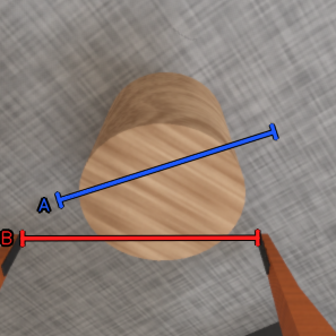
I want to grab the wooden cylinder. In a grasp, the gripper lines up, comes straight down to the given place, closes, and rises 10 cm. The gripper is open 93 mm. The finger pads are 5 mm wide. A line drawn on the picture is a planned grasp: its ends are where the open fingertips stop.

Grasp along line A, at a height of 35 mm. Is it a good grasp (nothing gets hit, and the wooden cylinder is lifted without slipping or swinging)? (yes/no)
yes
